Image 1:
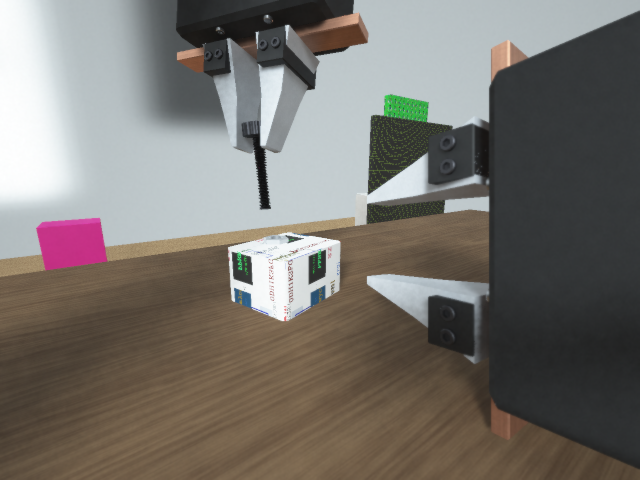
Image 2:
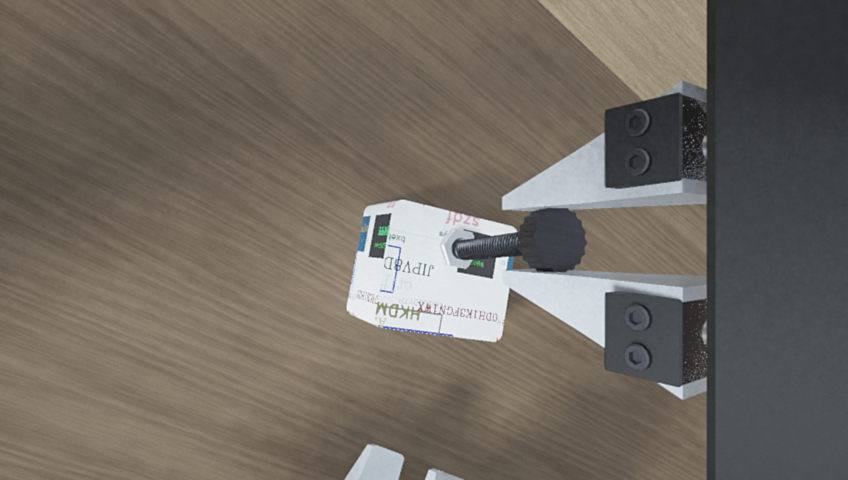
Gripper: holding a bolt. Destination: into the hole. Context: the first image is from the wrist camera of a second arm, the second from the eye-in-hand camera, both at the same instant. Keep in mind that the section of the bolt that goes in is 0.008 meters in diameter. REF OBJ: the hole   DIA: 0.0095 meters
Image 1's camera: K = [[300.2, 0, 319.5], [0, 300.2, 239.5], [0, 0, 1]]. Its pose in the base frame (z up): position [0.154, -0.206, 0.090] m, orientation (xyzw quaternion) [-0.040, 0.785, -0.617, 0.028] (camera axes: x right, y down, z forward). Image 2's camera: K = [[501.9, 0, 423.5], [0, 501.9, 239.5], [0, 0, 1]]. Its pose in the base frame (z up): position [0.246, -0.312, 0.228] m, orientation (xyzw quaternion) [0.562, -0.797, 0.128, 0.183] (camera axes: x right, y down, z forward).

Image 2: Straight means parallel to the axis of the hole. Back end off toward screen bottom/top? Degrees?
Toward screen top, 4°
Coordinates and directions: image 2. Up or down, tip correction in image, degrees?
Up 4°
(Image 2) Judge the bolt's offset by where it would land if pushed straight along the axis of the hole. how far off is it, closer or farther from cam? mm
closer, 11.5 mm
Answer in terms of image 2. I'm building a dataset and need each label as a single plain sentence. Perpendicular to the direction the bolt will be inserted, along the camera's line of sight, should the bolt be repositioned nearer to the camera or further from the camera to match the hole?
It should be repositioned further from the camera.
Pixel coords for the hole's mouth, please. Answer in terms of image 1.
(275, 237)
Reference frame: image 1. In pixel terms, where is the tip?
(265, 209)
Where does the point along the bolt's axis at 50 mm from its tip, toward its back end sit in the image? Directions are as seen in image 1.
(257, 130)
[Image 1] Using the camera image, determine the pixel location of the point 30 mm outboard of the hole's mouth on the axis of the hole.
(274, 195)
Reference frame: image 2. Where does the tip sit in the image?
(463, 250)
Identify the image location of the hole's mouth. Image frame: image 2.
(461, 248)
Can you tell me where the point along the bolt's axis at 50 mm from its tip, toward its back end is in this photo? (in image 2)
(551, 240)
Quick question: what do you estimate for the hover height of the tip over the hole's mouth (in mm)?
21.9 mm
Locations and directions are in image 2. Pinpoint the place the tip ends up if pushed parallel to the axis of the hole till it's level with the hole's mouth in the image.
(437, 249)
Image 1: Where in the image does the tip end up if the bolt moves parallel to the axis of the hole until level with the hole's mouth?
(266, 240)
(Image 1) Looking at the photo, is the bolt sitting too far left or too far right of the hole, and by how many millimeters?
Too far left, 6.4 mm
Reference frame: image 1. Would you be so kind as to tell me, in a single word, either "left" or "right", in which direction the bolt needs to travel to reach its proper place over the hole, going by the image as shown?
right
